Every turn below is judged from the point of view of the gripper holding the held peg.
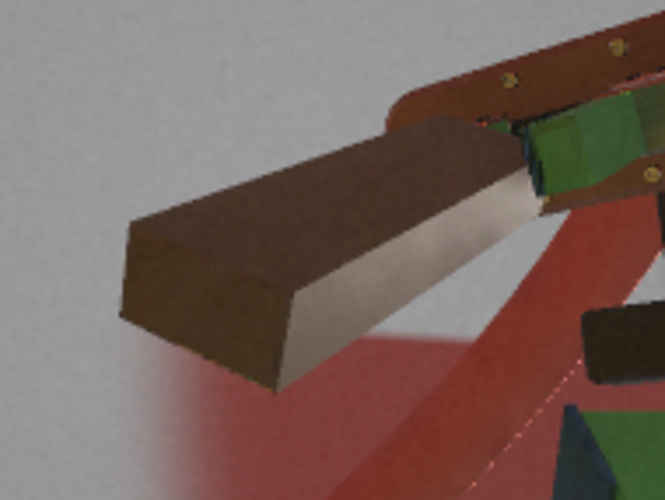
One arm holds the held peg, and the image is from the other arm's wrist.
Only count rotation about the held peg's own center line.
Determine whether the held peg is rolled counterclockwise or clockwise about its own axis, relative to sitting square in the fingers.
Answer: counterclockwise
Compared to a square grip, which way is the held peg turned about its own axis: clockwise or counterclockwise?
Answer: counterclockwise
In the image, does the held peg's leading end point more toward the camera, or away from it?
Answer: toward
